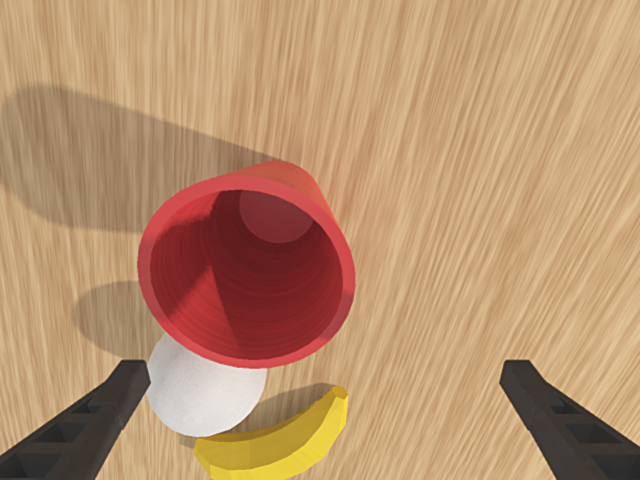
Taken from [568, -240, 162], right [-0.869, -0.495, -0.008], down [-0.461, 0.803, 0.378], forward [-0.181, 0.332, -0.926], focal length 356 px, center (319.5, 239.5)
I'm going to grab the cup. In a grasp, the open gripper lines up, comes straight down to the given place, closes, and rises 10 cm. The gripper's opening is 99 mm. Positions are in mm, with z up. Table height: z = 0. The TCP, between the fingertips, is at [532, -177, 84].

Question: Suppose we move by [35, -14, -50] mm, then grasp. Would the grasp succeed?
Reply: Yes.

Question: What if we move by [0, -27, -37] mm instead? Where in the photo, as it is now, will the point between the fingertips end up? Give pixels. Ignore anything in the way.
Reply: [362, 242]

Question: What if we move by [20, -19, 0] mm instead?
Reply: [294, 290]
